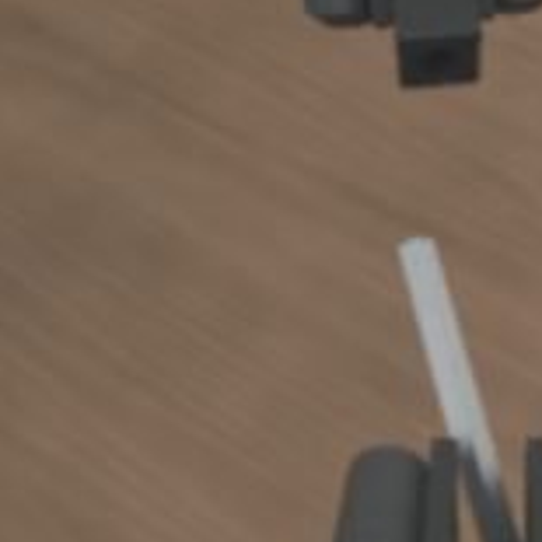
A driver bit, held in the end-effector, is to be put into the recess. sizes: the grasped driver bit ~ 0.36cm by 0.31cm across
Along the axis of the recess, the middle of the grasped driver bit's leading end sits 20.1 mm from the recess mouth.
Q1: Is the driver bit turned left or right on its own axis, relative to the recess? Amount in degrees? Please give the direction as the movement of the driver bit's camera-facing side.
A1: Can't tell exactly from this view: probably between 7° left and 30° right. A closer look or another angle would help.
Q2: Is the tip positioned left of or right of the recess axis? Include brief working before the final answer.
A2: Tip at (415, 246), recess at (439, 62)
Gap along the axis ≈ 20.1 mm
Pushed straight in, it lands at (398, 68)
Its miss has a component of 41.1 px left
Scale that way ≈ 10.15 px/mm
Offset = 41.1 / 10.15 = 4.0 mm
So: left
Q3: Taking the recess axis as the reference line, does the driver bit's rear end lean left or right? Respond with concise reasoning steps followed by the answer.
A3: Tip at (415, 246)
20 mm back along its center line: (472, 447)
If it were straight, that would be at (436, 455)
The difference has a component of 37.0 px right
At about 12.05 px/mm, that's 37.0 / 12.05 = 3.1 mm
Its rear end leans asin(3.1 / 20) = 9° that way, so its tip points left
So: right
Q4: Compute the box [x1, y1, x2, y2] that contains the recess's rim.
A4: [420, 49, 458, 74]
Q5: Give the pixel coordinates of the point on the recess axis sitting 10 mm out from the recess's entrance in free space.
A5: (449, 146)
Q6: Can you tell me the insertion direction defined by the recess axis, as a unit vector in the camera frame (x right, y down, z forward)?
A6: [-0.12, -0.85, 0.52]
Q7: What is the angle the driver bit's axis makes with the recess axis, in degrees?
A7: 9°
